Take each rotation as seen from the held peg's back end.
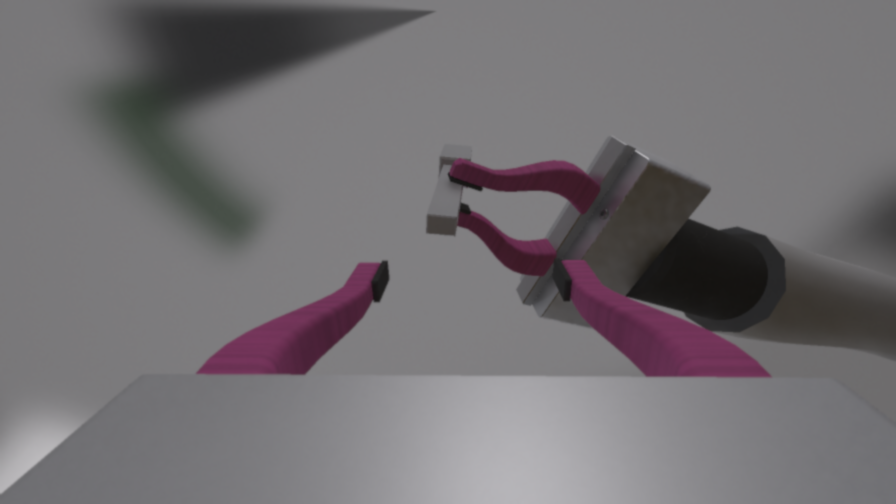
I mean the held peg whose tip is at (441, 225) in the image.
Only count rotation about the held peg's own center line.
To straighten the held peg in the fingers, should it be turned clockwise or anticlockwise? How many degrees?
19° anticlockwise
